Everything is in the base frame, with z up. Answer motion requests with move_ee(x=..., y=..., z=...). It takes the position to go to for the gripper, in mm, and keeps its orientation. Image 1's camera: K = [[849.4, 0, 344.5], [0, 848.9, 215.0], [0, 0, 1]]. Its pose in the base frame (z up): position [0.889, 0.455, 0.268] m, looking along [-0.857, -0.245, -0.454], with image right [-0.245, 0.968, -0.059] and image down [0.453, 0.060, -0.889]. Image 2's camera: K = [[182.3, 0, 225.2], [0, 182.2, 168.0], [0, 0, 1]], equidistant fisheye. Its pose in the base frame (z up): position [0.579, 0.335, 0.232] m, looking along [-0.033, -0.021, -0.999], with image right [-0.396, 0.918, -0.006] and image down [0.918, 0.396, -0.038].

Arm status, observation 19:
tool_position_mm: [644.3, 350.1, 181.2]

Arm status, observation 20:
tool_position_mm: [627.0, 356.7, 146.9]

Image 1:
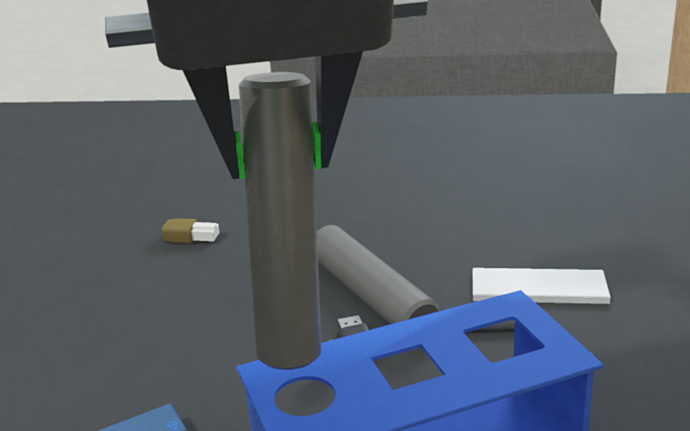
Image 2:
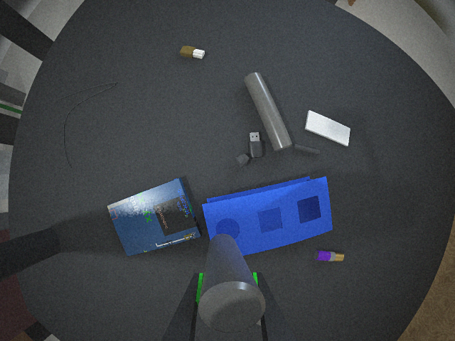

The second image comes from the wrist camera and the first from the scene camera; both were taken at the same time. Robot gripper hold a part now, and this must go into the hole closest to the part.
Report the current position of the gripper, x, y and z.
[627.0, 356.7, 146.9]
